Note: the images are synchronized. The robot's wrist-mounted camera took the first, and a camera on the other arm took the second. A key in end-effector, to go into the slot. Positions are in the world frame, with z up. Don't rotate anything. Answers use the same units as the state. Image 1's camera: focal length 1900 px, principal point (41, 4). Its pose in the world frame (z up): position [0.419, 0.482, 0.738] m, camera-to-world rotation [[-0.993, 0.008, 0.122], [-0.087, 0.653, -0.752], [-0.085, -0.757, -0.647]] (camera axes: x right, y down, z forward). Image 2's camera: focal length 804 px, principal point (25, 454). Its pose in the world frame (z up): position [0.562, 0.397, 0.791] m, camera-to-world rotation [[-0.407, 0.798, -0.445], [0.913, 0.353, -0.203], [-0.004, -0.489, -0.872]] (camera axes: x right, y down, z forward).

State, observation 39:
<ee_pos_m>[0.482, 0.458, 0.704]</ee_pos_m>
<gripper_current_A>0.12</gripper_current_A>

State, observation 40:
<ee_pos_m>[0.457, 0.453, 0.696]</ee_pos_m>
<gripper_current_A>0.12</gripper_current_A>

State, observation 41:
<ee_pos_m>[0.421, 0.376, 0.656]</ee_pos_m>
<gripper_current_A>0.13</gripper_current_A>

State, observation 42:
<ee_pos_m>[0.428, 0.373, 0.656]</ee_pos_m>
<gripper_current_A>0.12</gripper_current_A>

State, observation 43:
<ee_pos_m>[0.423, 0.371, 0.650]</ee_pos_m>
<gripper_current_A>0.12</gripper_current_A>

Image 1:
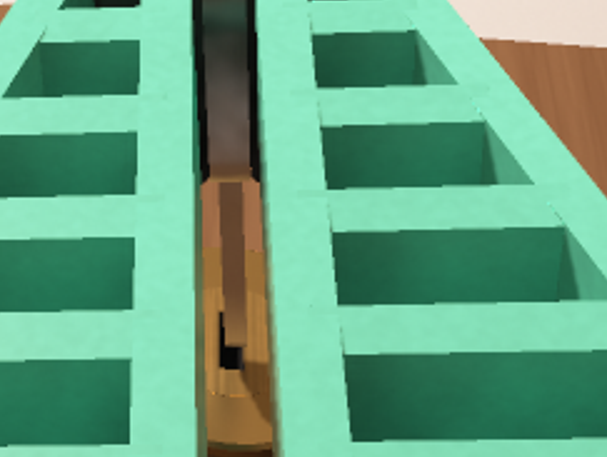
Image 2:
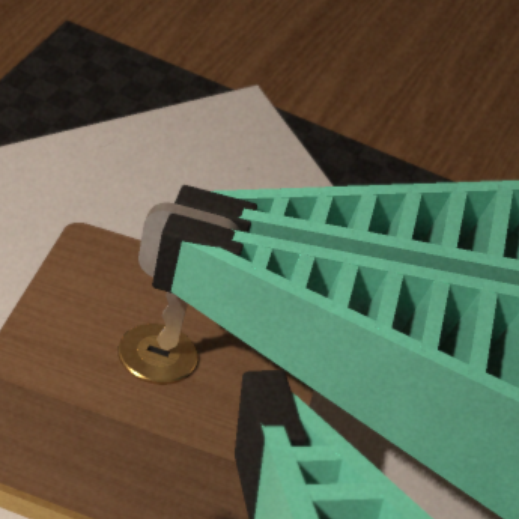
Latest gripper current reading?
0.12 A

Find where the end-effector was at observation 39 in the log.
[0.482, 0.458, 0.704]

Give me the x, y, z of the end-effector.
[0.423, 0.371, 0.650]

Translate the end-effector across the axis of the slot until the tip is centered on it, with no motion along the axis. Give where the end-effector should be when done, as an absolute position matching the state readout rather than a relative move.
[0.423, 0.369, 0.650]
